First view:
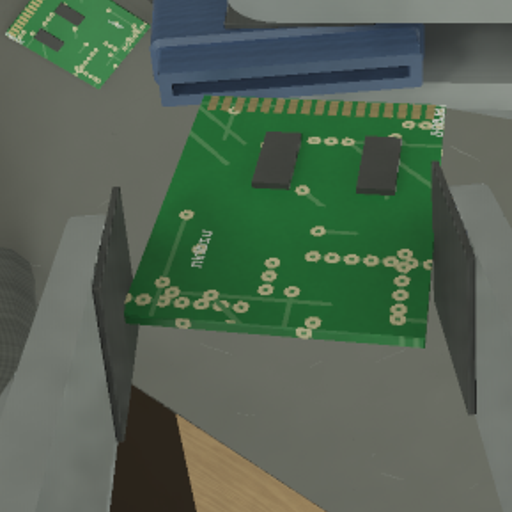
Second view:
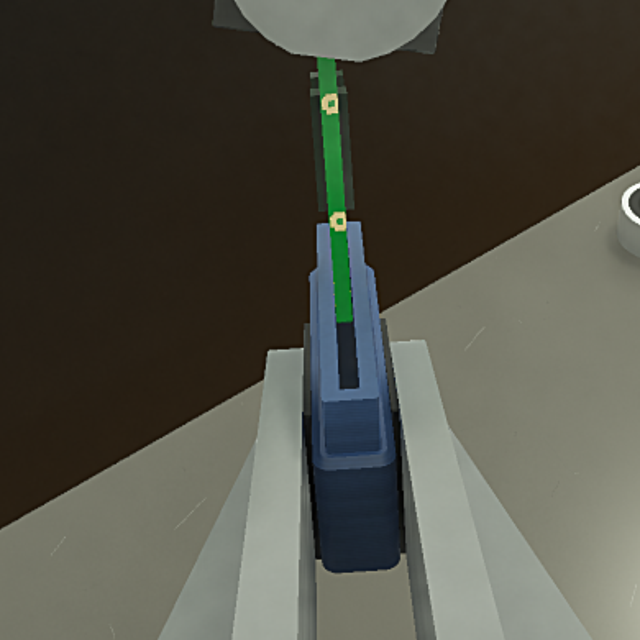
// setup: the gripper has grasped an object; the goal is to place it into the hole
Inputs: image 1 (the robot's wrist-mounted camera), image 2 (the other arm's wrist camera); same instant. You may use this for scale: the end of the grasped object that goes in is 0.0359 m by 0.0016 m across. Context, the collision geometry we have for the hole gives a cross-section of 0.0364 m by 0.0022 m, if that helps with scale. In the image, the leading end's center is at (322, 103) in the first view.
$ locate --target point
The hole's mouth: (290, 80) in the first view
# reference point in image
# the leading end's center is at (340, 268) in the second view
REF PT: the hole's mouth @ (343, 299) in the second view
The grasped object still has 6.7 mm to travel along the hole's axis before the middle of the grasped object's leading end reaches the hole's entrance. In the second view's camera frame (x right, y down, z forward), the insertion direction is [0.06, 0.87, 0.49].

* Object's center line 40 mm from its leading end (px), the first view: (278, 291)
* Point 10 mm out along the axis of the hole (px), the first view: (295, 118)
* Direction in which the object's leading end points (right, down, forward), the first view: [0.19, -0.58, 0.79]
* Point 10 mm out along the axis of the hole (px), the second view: (338, 225)
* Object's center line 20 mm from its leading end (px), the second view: (327, 92)
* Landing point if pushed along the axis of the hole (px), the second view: (343, 318)
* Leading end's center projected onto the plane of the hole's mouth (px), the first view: (318, 79)
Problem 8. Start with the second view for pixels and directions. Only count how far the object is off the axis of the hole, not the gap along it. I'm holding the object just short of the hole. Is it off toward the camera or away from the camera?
It's off toward the camera.
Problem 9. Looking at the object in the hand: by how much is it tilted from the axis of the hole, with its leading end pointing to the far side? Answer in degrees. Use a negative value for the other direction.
-12
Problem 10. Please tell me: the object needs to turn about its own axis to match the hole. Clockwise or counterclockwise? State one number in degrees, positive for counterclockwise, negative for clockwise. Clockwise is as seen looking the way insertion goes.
0
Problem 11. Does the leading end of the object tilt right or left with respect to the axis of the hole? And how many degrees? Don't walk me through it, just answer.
0°
